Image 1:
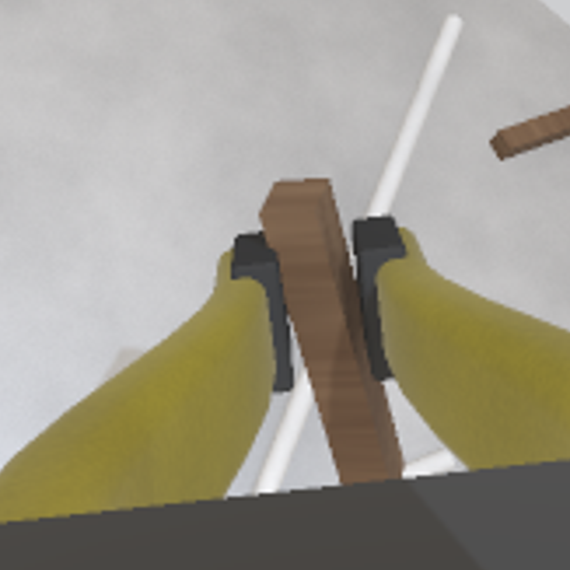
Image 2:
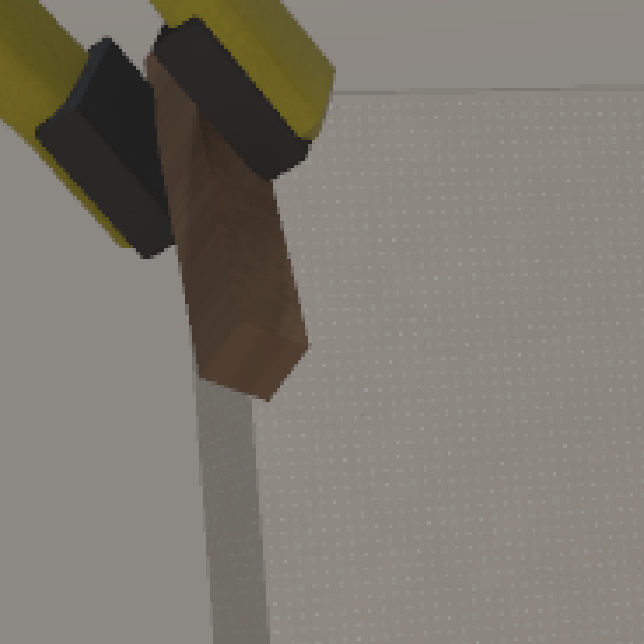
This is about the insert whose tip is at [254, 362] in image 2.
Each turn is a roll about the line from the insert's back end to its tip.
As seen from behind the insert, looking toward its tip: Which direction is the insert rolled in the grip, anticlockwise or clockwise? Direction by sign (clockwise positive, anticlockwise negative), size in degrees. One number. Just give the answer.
19

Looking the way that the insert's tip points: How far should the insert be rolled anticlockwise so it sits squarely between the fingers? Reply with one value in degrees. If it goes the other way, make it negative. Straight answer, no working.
19
